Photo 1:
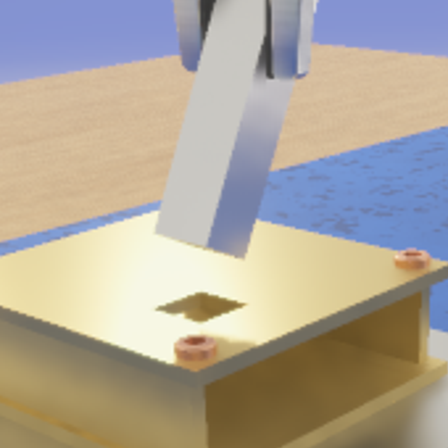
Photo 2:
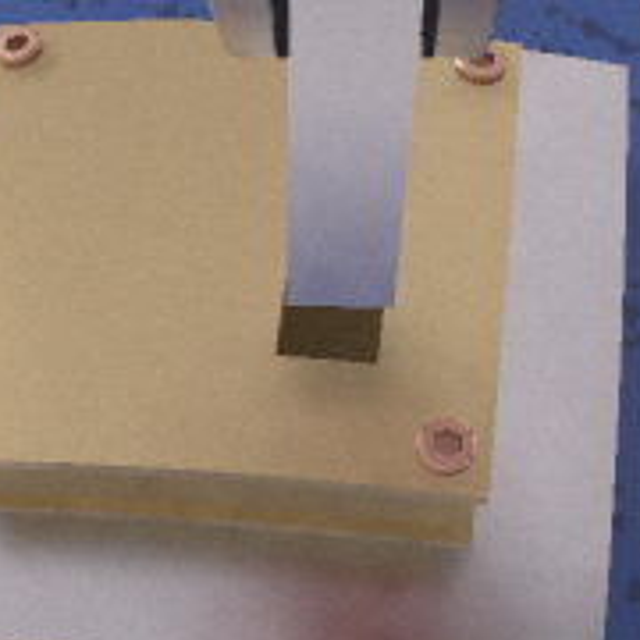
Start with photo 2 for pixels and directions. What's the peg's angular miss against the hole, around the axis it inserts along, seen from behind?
6.0 degrees counterclockwise

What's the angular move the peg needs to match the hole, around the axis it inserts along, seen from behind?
6.0 degrees clockwise

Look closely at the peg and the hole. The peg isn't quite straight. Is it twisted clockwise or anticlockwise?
anticlockwise

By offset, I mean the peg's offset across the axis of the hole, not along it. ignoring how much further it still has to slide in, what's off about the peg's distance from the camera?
it's too close

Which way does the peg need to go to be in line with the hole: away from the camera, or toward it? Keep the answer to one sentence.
It needs to go away from the camera.

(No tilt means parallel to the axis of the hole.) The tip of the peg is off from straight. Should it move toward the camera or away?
away

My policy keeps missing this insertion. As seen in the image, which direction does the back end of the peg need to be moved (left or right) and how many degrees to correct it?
Left, 3.7 degrees

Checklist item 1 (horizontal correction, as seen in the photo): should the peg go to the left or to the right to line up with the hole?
Left

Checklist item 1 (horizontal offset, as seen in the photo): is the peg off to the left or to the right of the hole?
Right

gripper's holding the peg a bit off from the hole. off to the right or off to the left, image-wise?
to the right
